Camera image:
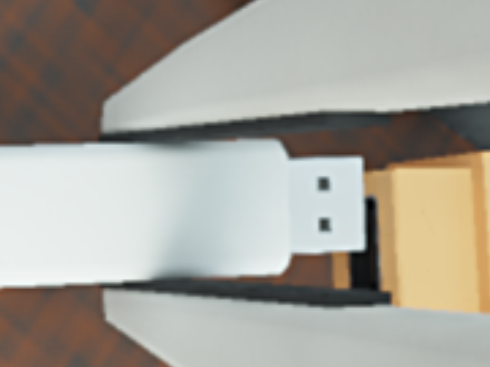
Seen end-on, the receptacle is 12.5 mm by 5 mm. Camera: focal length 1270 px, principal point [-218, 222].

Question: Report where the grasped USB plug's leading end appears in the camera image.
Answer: [353, 203]
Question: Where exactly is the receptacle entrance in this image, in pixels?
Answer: [363, 245]
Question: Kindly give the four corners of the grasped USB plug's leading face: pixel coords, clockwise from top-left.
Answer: [341, 158], [363, 156], [365, 249], [344, 248]
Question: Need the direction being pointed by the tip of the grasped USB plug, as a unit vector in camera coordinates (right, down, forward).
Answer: [0.98, -0.04, 0.17]
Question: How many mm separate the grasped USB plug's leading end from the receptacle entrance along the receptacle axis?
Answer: 2.1 mm
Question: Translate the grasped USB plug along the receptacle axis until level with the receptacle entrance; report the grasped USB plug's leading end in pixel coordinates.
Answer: [366, 203]
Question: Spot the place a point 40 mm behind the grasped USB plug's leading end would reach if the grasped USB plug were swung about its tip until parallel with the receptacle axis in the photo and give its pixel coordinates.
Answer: [92, 205]
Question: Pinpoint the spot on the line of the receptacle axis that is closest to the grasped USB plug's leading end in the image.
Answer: [350, 246]
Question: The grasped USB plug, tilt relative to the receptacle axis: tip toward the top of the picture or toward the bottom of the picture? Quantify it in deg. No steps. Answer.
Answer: Up, 1.2 deg
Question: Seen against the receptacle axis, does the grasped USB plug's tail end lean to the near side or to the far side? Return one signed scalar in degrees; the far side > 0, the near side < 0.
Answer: +10.2
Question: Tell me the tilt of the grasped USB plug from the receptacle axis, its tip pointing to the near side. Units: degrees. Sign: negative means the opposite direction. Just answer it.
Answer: +10.2
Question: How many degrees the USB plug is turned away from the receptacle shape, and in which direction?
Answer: 3.6° clockwise
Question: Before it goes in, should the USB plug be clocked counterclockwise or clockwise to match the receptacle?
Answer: counterclockwise
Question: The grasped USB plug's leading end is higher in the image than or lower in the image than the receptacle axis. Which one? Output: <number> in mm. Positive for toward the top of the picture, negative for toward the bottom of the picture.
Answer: +5.6
